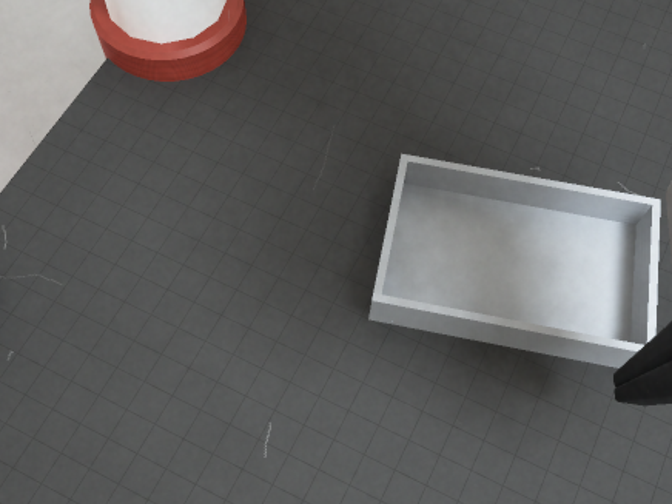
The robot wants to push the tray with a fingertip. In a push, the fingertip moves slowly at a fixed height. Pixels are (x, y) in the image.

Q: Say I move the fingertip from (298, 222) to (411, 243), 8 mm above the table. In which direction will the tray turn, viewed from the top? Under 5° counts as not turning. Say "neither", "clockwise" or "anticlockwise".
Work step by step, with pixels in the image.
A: In the image, it goes mostly right.
The center of mass is at (512, 263).
The push's line passes through the center of mass.
Pushing right, through the center of mass, slides it with almost no turn.
Answer: neither
